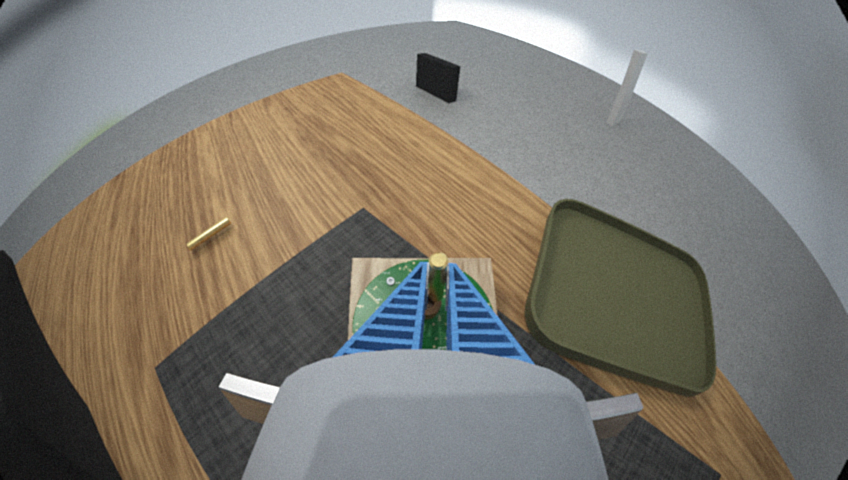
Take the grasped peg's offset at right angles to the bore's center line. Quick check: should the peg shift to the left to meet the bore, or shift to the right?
It should shift to the left.

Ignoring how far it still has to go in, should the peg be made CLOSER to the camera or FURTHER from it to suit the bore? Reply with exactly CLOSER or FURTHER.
CLOSER

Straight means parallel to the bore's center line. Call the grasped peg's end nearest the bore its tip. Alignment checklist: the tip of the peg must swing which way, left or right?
left
